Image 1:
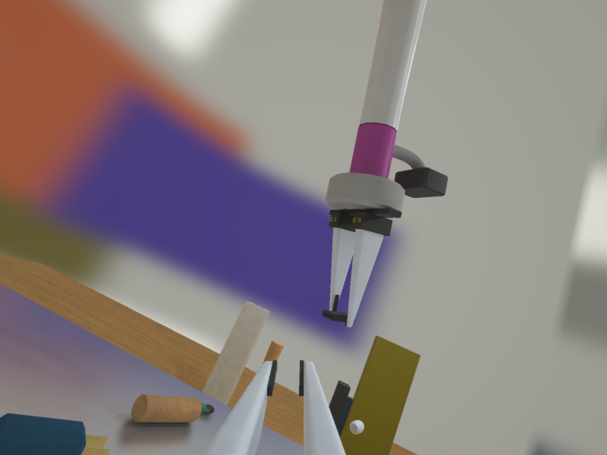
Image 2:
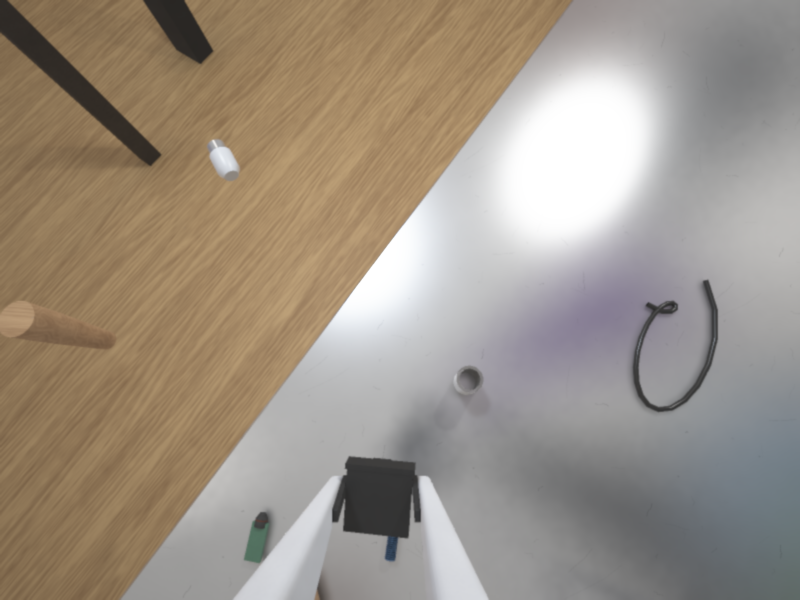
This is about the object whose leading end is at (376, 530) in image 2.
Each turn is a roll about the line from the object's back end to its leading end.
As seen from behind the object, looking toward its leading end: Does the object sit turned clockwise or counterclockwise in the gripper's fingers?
Clockwise
